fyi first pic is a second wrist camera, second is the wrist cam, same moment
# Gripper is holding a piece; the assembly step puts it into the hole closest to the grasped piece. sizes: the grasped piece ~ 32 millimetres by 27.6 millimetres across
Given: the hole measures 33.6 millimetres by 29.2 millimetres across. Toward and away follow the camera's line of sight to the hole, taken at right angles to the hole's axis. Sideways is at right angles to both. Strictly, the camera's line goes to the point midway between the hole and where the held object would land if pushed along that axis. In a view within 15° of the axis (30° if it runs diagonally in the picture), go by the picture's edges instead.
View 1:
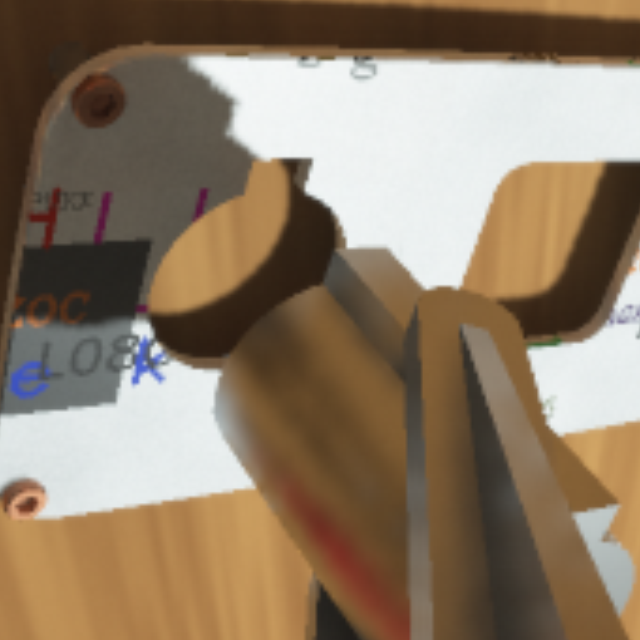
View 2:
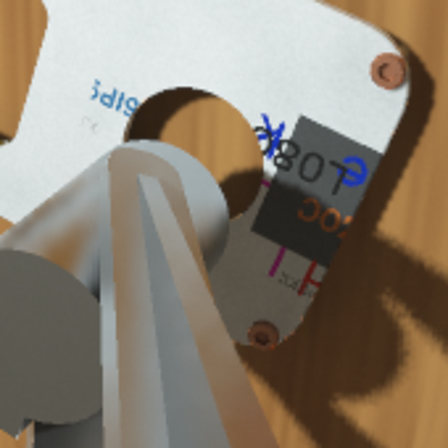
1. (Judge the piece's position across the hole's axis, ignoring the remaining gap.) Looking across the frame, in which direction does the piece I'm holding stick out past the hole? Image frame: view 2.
To the right.
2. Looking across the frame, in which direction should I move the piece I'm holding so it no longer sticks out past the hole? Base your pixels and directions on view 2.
To the left.
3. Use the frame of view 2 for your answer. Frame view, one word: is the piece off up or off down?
down
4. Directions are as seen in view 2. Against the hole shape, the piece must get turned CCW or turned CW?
CCW
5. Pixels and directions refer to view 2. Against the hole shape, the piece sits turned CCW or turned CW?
CW
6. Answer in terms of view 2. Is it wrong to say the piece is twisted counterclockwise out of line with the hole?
Yes
